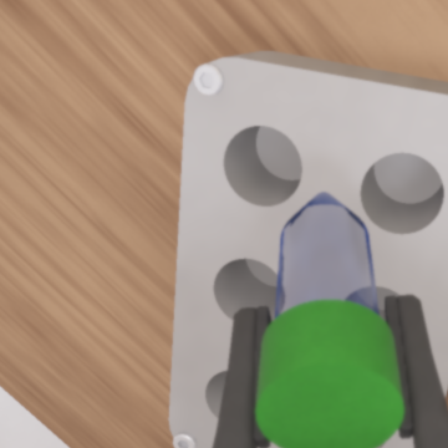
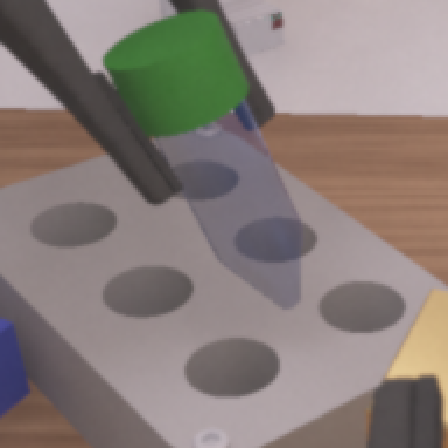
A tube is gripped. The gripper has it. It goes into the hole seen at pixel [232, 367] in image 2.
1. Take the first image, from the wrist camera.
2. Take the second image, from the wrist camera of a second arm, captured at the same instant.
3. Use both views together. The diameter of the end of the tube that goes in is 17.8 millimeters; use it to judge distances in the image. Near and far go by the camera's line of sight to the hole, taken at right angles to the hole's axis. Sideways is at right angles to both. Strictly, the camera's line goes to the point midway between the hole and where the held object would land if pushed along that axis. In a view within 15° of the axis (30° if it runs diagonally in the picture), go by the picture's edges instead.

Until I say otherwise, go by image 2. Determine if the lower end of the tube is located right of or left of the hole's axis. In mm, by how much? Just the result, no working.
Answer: 12.4 mm right
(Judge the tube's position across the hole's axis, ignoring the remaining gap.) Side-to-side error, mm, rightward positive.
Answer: 12.4 mm
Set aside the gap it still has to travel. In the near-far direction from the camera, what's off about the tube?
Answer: It's too far from the camera.
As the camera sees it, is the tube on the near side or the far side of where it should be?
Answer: the far side
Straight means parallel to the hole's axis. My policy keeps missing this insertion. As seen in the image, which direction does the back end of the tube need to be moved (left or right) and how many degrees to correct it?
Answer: Right, 19.0 degrees
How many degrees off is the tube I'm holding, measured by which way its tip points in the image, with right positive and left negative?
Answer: 19.0°
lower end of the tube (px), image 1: [323, 200]
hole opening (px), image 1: [401, 194]
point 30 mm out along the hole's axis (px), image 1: [388, 237]
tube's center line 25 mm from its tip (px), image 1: [325, 270]
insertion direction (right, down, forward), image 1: [0.18, -0.39, 0.90]
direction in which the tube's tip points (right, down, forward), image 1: [-0.02, -0.63, 0.78]
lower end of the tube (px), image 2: [290, 302]
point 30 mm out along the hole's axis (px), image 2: [219, 242]
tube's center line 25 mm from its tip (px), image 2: [240, 201]
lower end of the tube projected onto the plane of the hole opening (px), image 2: [292, 329]
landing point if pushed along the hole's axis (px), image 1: [329, 192]
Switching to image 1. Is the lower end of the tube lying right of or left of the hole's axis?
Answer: left
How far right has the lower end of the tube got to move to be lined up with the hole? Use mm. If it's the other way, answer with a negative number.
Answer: 14.6
